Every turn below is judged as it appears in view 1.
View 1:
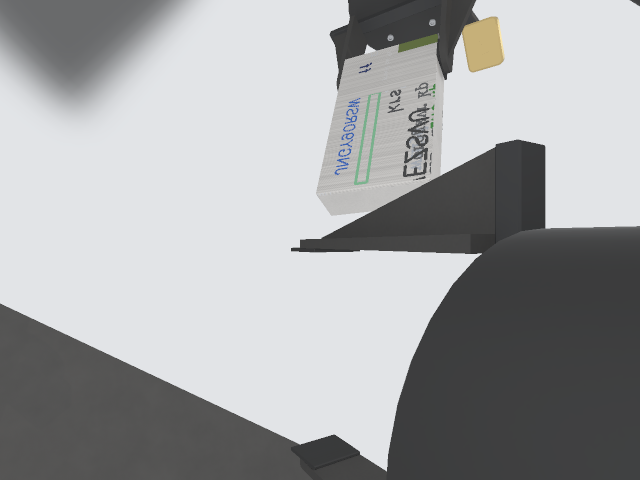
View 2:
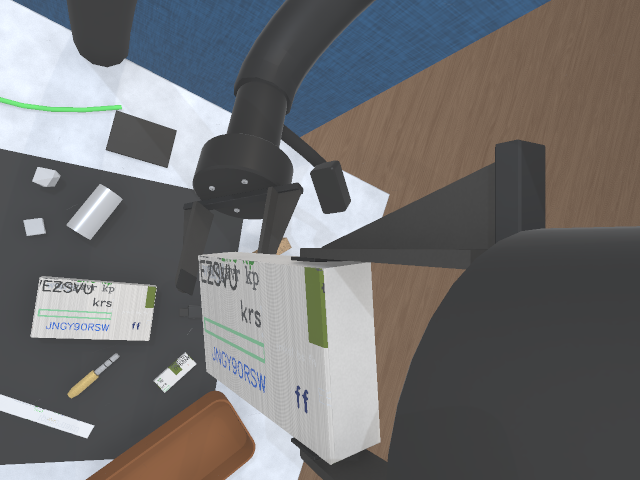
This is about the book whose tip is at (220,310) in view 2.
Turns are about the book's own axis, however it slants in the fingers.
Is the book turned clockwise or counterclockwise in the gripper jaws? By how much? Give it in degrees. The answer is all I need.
clockwise, 4°

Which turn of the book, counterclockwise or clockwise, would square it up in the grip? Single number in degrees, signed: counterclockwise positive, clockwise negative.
4
